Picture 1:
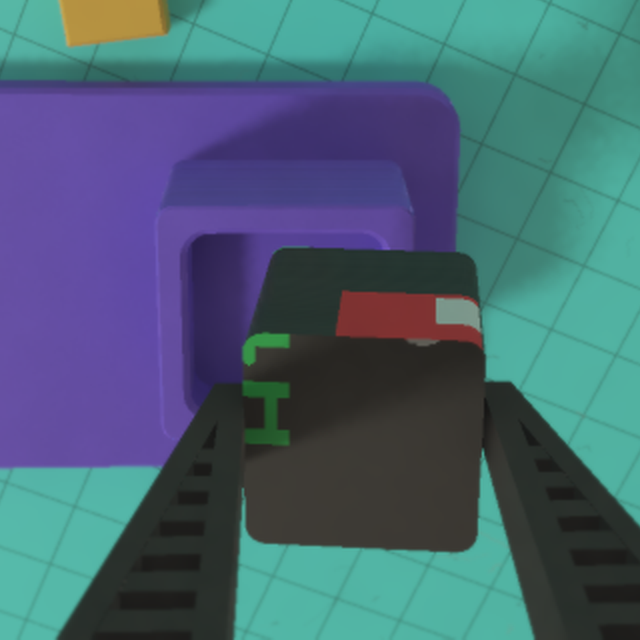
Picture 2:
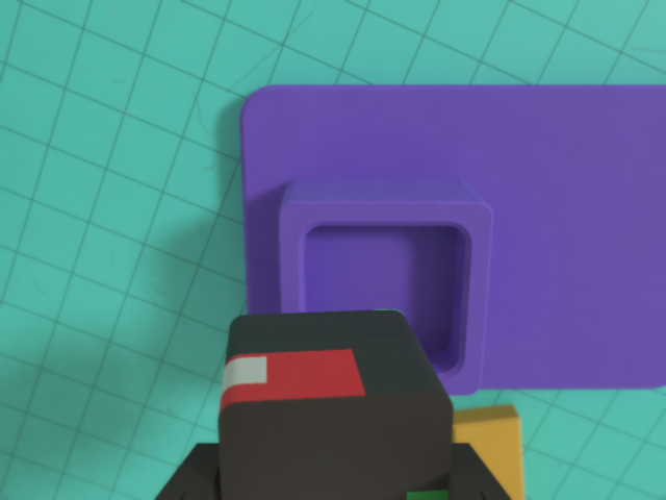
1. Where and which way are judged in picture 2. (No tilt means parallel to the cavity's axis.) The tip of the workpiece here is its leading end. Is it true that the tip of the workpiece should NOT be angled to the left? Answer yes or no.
yes
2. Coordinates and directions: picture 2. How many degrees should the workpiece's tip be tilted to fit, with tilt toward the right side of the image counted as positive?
6°
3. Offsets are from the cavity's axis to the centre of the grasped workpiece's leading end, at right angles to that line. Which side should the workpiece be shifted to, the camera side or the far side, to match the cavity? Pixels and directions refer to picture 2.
The camera side, 5.8 mm.
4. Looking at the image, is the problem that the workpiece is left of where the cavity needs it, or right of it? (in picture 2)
It's left of it.
